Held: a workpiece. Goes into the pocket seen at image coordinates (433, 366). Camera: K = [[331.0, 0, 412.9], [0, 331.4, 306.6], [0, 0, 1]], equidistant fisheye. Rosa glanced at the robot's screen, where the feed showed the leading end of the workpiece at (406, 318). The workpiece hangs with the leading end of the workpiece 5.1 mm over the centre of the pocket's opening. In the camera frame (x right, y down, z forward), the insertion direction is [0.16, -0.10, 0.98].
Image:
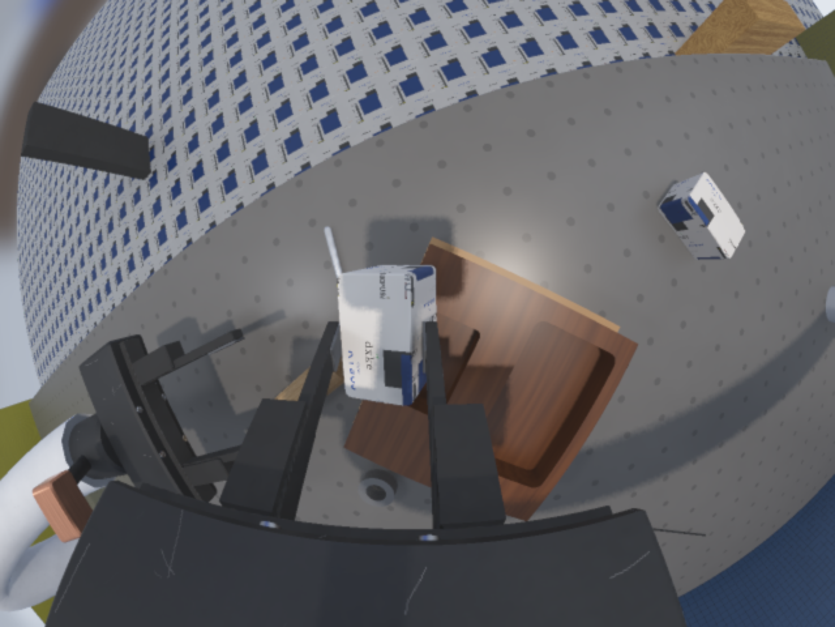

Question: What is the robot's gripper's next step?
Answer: Swing the workpiece's rear end 9° right and 6° toward the top of the picture, pivoting on its leading end. Roll it 23° clockwise, as seen from its rear end. Shift the workpiece 14.0 mm right and 27.7 mm toward the bottom of the picture. Then slide it straight in.
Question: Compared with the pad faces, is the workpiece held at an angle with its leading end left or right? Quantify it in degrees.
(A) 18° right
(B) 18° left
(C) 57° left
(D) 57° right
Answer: A
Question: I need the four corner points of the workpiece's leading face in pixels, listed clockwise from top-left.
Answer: (378, 266), (434, 266), (435, 369), (382, 364)
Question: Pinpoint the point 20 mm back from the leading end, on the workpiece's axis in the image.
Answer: (393, 327)
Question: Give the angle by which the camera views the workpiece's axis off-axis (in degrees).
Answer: 23
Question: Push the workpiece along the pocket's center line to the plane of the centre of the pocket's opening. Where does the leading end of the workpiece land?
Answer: (408, 317)
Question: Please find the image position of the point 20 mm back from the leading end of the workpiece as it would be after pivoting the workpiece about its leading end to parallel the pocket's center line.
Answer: (399, 324)
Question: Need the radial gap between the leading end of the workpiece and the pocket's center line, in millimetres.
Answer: 31.1
